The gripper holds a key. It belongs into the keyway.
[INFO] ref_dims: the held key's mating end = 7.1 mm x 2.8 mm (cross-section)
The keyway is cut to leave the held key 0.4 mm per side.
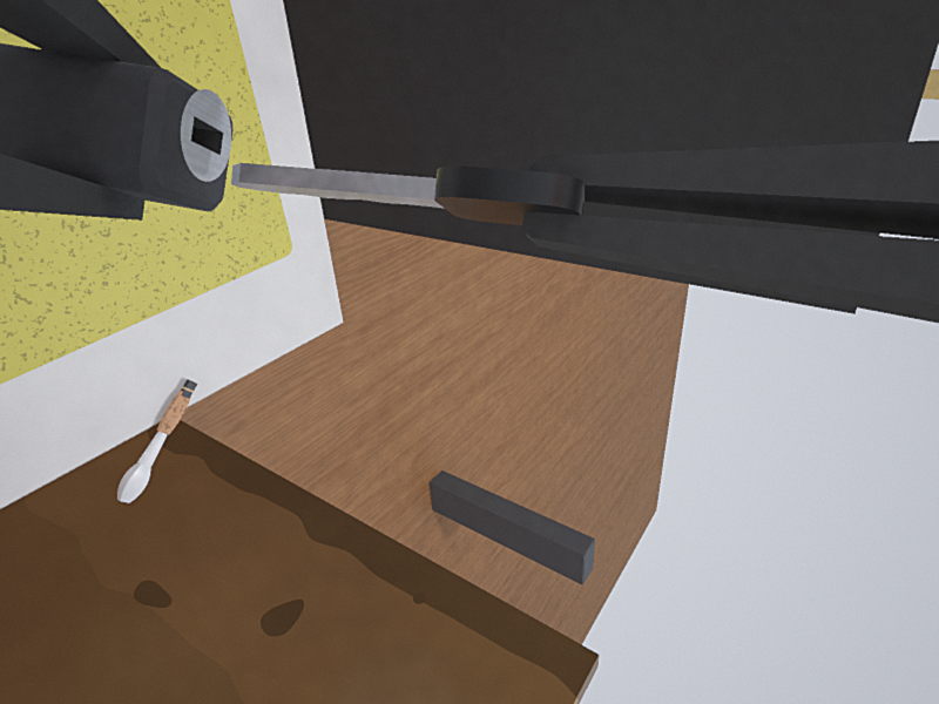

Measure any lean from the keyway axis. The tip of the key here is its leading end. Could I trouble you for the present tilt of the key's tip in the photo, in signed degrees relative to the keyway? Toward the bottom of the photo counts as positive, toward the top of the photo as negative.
+4°

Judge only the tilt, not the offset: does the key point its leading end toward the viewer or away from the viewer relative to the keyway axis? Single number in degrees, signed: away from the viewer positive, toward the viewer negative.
5

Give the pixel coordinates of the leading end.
[236, 176]

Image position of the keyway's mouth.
[207, 136]

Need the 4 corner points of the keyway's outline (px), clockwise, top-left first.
[193, 115], [223, 132], [220, 155], [190, 141]

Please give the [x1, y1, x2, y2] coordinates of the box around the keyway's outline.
[190, 115, 223, 155]

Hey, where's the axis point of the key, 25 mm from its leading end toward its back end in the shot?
[393, 190]

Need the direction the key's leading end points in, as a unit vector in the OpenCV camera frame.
[-0.97, -0.14, 0.19]

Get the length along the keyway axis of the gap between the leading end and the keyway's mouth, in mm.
5.5

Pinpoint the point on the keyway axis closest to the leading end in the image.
[241, 142]

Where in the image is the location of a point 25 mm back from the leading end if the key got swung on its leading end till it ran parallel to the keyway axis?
[396, 204]

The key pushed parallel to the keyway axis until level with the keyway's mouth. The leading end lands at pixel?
[202, 170]
